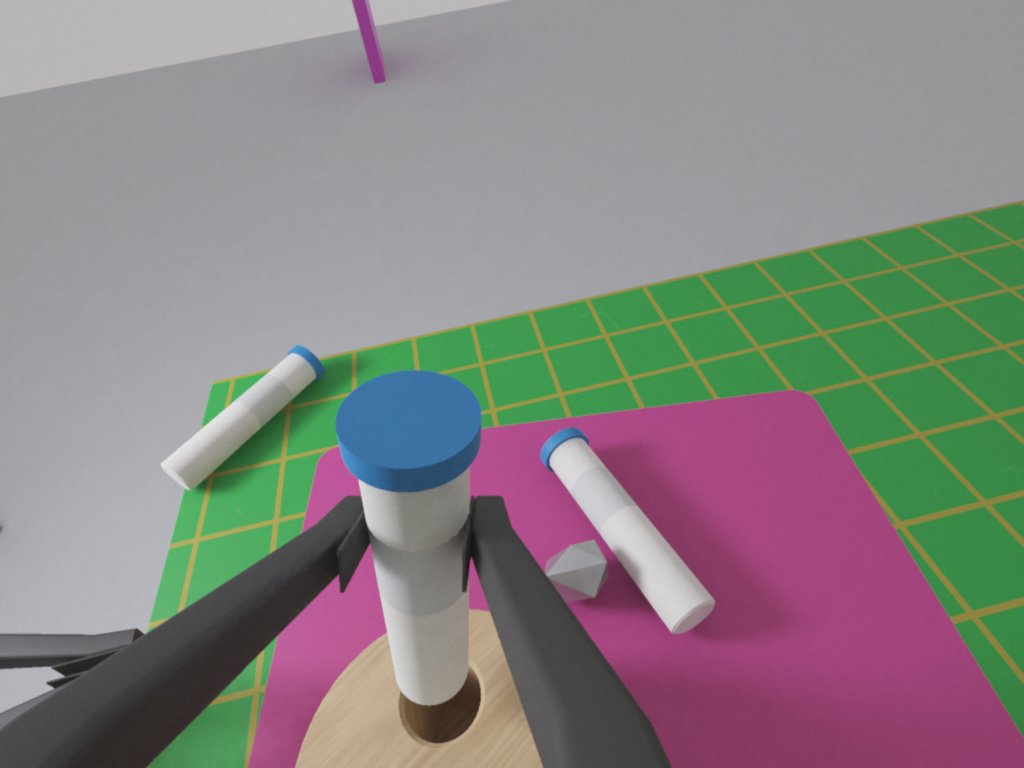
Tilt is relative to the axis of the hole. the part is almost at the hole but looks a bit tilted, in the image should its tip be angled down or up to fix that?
its tip should be angled up.

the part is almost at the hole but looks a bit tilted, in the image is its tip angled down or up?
its tip is angled down.

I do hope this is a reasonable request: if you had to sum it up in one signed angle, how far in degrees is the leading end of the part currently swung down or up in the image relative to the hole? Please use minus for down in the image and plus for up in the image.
-6°

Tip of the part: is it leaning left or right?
Left.

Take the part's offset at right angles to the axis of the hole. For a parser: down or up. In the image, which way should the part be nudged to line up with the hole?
down

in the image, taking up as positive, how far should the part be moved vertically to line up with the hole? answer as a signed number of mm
-5 mm

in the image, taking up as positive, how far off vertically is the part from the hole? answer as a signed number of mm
+5 mm
